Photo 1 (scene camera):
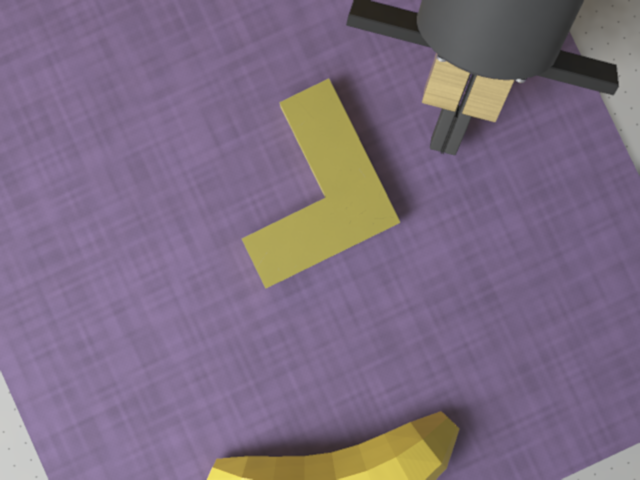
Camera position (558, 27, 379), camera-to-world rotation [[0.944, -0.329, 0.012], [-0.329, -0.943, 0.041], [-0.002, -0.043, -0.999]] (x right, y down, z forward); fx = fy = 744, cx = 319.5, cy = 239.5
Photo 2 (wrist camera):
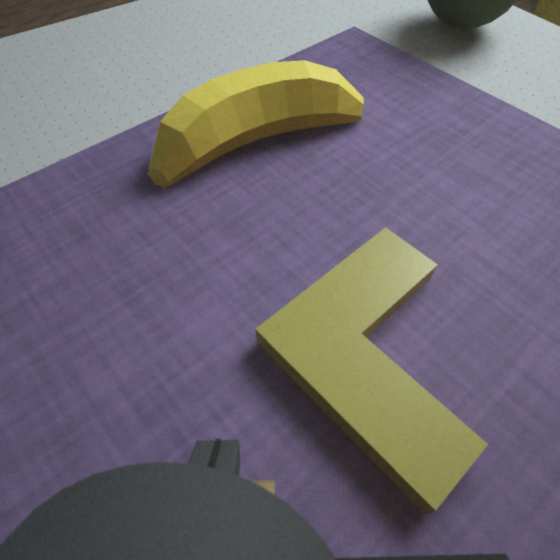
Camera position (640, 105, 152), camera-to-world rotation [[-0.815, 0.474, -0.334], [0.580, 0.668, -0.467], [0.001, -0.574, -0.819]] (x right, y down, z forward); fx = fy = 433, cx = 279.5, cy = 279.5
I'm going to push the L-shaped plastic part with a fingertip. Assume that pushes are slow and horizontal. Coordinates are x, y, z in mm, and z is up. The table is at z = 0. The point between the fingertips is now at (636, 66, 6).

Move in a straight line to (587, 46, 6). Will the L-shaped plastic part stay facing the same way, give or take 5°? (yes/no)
no
